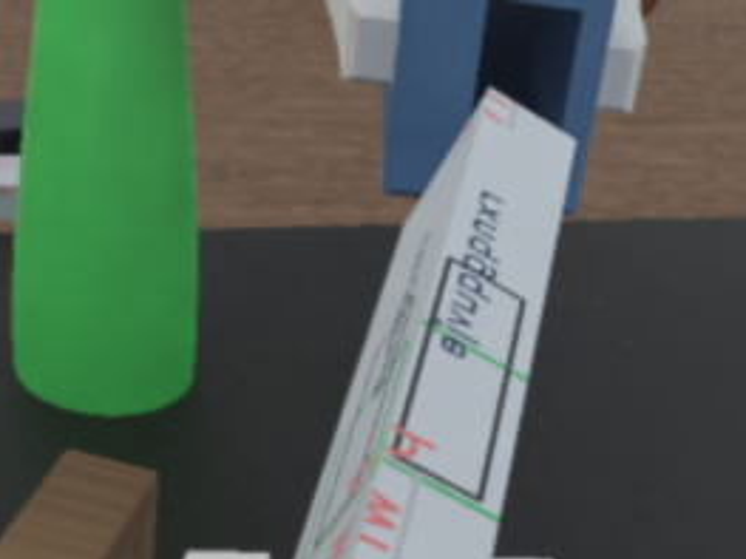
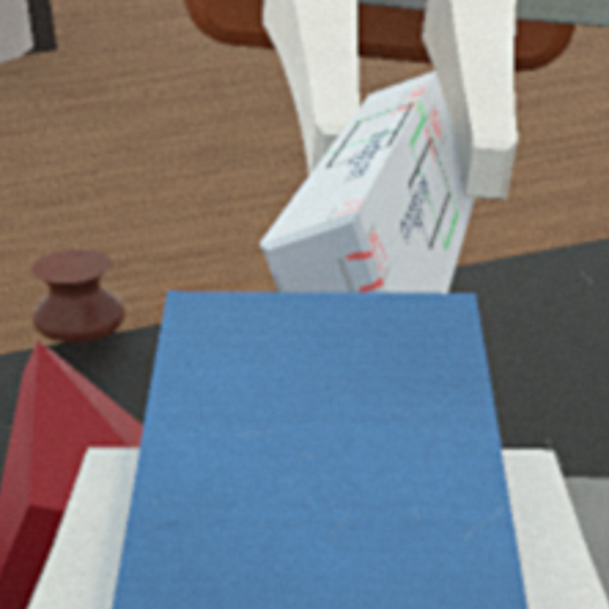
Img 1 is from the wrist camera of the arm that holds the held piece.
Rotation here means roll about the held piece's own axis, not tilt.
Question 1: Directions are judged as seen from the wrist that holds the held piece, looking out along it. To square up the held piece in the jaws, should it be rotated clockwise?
No
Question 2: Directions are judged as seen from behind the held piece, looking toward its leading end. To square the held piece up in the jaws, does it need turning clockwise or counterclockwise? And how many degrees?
26° counterclockwise
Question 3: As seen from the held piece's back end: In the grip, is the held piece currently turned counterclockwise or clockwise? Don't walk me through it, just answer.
Clockwise
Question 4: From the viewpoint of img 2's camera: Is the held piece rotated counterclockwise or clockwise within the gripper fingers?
Counterclockwise
